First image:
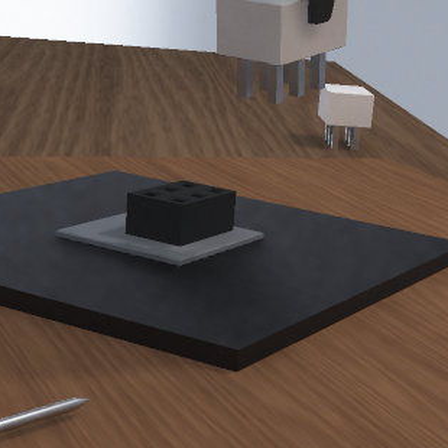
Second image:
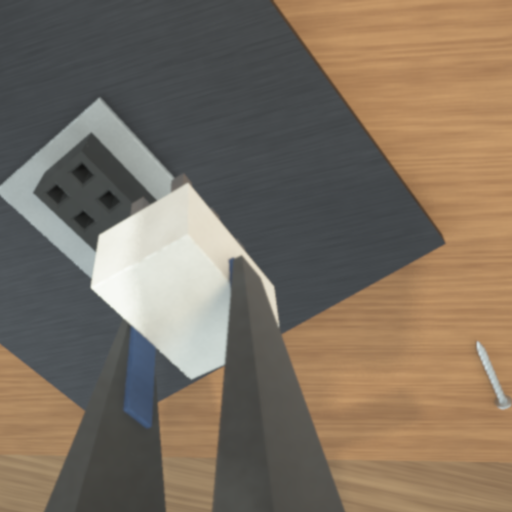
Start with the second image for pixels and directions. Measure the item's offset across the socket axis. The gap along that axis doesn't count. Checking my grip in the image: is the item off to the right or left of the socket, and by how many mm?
Right, 27 mm
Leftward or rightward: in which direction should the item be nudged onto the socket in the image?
Leftward
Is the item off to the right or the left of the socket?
It's off to the right.
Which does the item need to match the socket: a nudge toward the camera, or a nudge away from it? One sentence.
It needs a nudge away from the camera.
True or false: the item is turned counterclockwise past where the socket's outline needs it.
False
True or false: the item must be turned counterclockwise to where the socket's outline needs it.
True
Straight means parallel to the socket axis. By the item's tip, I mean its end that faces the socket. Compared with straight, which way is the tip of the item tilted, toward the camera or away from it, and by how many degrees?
Toward the camera, 4°
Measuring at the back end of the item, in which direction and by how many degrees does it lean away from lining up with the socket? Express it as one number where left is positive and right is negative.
-7°
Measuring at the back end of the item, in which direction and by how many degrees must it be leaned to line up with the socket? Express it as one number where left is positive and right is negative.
+7°
